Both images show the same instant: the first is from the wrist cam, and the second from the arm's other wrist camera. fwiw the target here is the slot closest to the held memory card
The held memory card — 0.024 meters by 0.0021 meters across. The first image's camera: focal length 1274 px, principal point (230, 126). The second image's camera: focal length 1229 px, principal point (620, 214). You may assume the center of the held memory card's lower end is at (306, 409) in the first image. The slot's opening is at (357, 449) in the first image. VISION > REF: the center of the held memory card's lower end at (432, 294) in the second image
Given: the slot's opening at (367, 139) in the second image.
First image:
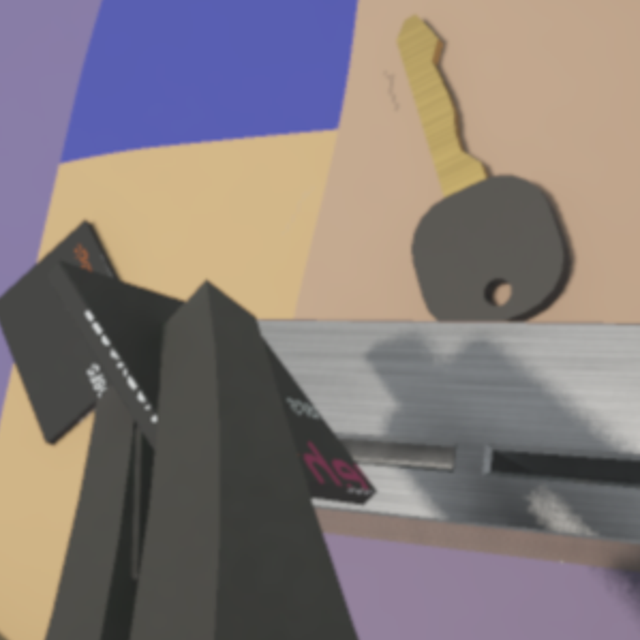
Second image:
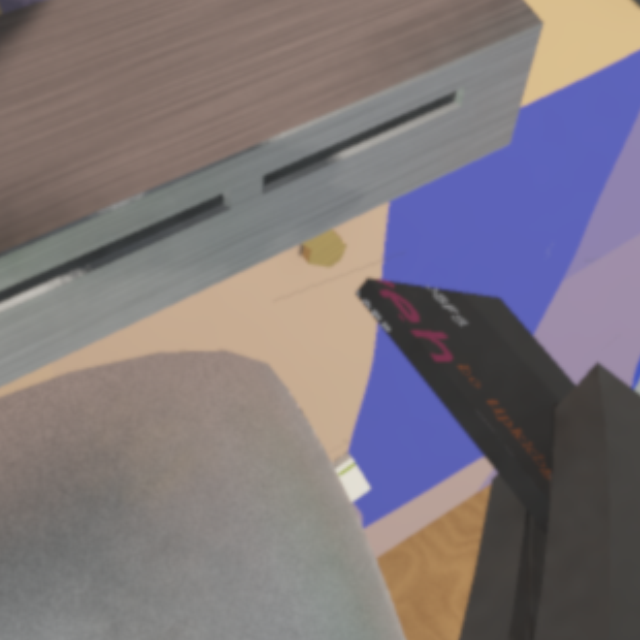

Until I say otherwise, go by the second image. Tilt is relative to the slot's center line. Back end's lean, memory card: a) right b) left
a
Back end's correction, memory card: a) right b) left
b
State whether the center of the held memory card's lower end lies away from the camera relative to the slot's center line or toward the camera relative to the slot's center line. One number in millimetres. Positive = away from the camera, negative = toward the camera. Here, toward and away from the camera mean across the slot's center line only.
-1.7
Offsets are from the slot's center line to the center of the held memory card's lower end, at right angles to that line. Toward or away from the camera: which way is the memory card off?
Toward the camera
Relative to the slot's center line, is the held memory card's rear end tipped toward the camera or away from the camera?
toward
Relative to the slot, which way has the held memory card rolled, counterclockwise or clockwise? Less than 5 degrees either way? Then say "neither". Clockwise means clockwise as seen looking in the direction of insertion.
clockwise
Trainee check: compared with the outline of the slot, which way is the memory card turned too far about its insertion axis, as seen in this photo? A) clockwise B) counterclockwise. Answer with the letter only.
A
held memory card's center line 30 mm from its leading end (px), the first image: (125, 365)
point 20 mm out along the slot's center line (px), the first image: (267, 408)
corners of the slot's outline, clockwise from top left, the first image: (273, 432), (452, 445), (449, 467), (269, 452)
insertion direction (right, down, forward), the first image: [0.55, 0.40, 0.73]
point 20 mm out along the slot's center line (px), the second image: (471, 275)
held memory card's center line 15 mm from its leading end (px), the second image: (520, 399)
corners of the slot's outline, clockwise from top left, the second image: (266, 176), (460, 91), (457, 105), (266, 190)
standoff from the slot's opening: 19.8 mm
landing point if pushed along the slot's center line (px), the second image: (329, 156)
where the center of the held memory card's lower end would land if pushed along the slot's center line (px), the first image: (392, 450)
